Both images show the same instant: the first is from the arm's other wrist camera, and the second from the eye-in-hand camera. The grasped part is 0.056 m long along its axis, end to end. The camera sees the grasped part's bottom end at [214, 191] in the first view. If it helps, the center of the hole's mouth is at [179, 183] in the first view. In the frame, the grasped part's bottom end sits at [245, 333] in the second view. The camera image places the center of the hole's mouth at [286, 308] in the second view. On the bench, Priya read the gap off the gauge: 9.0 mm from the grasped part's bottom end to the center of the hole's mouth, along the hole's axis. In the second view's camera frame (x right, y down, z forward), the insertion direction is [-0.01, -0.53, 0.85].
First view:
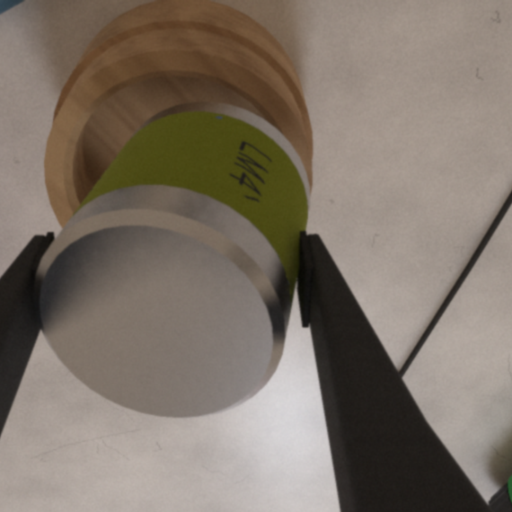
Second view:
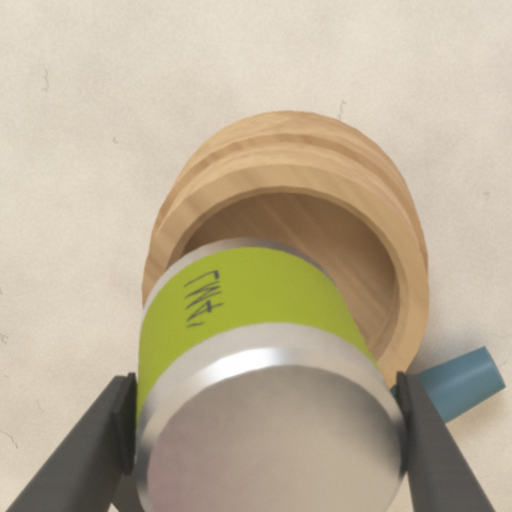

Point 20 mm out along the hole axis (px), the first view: [174, 221]
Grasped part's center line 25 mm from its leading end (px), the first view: [191, 243]
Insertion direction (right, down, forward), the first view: [-0.01, -0.53, 0.85]
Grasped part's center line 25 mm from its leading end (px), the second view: [257, 387]
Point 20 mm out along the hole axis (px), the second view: [282, 347]
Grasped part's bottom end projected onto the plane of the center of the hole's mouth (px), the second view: [248, 316]
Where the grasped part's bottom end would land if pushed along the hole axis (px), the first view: [214, 175]
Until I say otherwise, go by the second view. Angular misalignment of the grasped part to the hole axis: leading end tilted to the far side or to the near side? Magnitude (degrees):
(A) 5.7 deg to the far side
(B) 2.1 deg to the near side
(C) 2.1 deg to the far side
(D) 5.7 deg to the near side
C
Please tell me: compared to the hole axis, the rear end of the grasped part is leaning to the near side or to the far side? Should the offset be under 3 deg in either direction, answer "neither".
neither
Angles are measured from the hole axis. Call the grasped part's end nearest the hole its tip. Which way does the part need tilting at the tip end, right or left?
Right
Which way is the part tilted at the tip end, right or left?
Left
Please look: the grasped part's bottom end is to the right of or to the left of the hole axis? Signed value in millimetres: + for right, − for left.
-8.7
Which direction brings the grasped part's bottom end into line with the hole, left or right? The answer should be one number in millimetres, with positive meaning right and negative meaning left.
8.7
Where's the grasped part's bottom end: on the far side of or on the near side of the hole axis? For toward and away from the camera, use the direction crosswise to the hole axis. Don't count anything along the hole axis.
Far side
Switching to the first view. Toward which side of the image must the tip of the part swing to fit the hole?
Left
